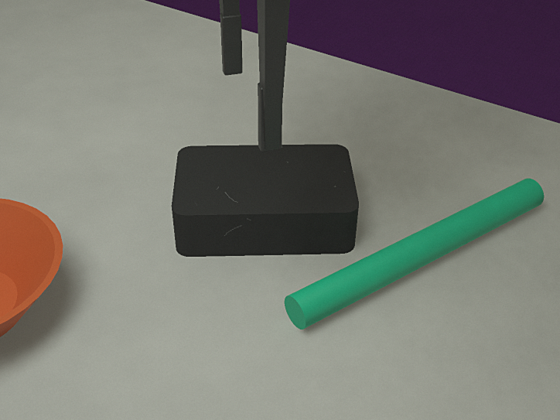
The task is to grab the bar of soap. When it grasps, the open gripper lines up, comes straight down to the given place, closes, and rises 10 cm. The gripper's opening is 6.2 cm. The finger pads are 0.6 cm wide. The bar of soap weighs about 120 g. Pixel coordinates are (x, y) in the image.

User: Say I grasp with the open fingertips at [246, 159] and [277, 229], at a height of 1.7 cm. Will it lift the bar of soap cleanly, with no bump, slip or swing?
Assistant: No.
